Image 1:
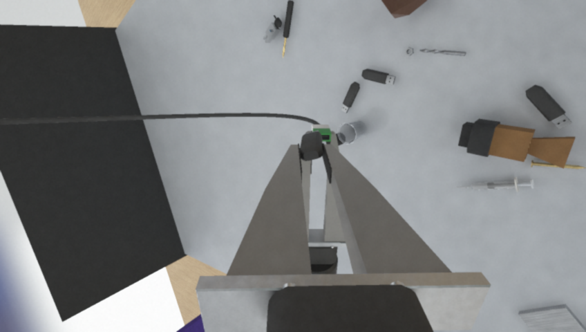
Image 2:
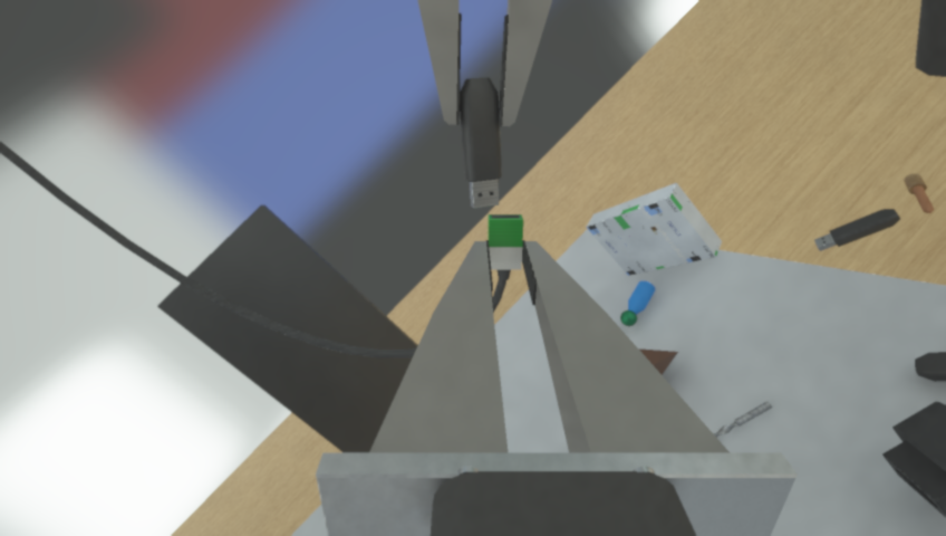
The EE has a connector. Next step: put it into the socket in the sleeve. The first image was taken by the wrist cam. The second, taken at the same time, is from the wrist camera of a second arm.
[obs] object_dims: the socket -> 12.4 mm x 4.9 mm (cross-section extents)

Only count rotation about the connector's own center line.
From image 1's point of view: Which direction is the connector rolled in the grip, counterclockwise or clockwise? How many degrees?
Counterclockwise, 15 degrees
